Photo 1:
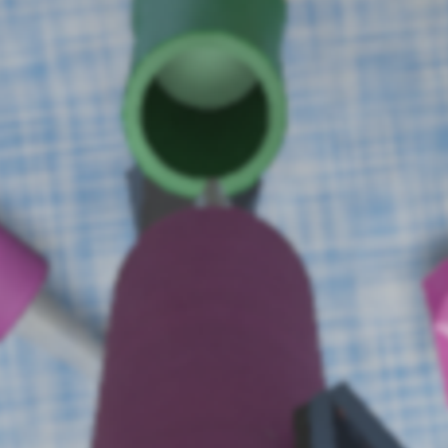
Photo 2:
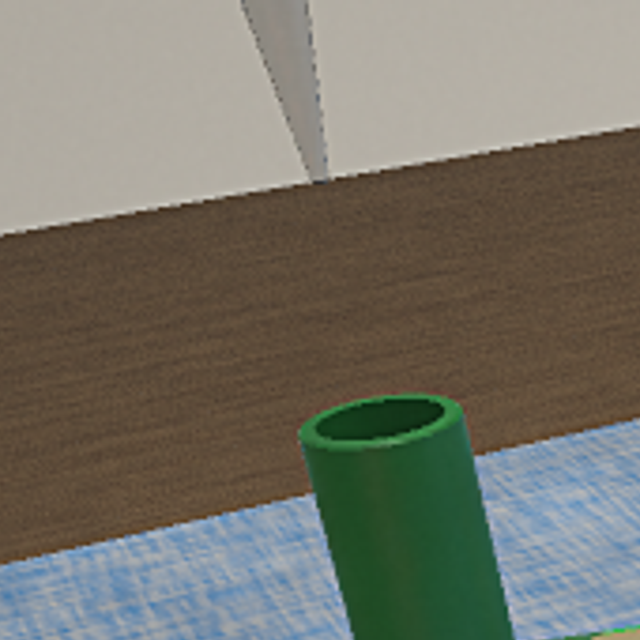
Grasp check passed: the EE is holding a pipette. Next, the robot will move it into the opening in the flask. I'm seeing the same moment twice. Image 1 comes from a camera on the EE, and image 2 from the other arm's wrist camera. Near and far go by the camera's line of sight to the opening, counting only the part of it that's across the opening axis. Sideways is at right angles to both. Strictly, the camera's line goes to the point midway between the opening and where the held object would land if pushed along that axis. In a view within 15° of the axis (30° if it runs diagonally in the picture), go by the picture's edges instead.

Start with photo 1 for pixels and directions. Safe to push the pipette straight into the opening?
Yes. It's lined up and straight, so push it straight in.
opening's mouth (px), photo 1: (204, 115)
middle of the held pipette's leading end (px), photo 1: (212, 189)
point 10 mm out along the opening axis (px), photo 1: (204, 137)
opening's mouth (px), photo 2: (380, 419)
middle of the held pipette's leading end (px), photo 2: (320, 183)
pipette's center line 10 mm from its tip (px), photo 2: (300, 101)
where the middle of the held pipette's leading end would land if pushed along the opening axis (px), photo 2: (378, 416)
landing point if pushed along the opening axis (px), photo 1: (214, 114)

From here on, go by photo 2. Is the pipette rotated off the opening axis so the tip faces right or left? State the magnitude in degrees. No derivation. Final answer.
0°
